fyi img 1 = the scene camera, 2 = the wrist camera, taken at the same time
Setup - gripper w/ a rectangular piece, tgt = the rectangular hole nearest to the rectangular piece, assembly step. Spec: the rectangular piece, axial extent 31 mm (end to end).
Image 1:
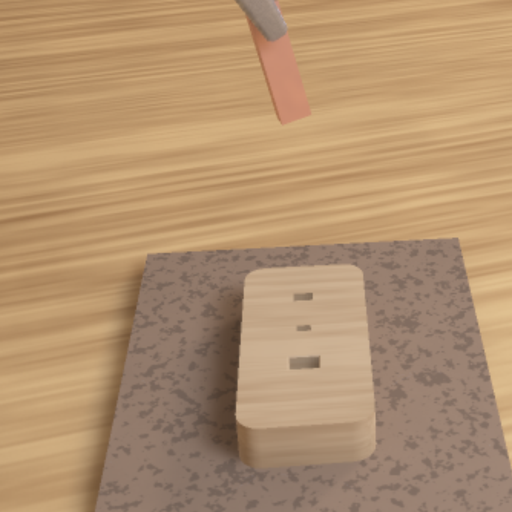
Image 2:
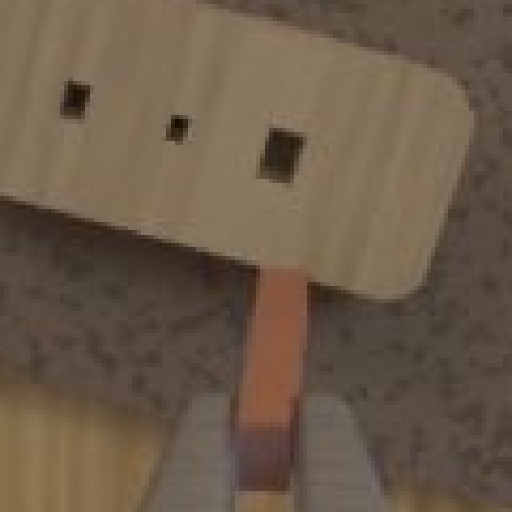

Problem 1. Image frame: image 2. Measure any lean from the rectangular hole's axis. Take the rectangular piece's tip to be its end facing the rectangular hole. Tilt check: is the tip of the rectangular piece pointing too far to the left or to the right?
right
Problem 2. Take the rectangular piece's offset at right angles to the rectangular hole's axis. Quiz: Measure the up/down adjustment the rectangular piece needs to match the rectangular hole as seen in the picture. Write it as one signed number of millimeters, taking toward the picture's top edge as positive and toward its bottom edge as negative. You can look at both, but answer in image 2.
-1.1 mm
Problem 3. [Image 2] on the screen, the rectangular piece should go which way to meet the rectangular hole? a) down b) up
a
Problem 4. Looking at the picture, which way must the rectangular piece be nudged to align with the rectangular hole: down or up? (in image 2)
Down
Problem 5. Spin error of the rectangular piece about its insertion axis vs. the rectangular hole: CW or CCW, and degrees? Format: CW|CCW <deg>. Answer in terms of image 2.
CCW 15
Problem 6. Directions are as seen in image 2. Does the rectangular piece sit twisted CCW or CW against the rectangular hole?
It sits twisted 15° CCW.
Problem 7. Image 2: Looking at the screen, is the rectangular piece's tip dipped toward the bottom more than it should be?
No
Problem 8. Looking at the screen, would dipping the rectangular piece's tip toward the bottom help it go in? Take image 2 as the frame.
Yes
